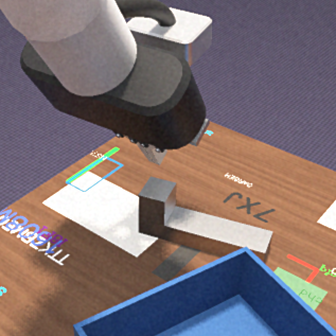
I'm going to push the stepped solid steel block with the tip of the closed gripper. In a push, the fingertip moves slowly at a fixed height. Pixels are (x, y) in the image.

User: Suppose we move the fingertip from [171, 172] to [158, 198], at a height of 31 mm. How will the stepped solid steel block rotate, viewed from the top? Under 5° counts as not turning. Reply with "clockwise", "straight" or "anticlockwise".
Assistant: anticlockwise
